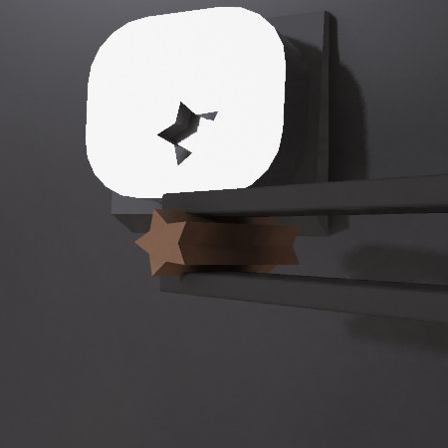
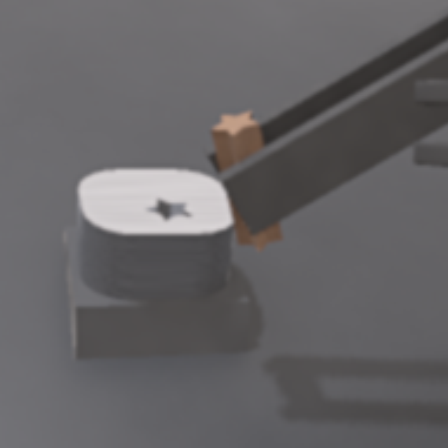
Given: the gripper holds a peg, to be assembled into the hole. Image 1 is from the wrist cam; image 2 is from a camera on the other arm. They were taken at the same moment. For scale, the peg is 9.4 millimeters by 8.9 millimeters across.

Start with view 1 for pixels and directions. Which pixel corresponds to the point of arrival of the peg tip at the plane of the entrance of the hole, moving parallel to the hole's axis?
(281,245)

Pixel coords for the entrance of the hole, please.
(189,133)

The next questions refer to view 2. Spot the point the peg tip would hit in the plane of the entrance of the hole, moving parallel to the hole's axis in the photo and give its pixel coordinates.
(259,250)

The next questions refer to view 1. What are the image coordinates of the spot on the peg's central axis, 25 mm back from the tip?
(172,242)

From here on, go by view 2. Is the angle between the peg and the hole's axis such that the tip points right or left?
right

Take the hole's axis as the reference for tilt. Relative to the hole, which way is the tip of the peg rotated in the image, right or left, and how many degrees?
Right, 17 degrees

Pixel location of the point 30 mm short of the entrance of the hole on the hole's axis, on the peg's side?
(181,82)

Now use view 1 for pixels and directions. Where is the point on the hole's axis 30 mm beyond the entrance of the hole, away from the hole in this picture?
(116,104)

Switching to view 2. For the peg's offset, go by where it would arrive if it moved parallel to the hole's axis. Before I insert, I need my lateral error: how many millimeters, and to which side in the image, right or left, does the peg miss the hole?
20 mm, right

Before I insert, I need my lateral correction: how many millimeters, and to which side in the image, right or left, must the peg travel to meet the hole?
20 mm, left

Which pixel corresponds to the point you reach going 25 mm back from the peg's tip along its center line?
(237,133)

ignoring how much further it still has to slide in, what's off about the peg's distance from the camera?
it's too close

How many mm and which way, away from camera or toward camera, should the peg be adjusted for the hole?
14 mm away from the camera.

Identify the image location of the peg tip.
(260,238)

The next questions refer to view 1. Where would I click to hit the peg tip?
(276,245)

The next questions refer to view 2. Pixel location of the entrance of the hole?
(169,209)

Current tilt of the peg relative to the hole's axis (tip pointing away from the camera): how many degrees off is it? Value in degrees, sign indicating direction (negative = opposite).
6

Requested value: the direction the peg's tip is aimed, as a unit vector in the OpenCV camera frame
[0.23, 0.86, 0.45]
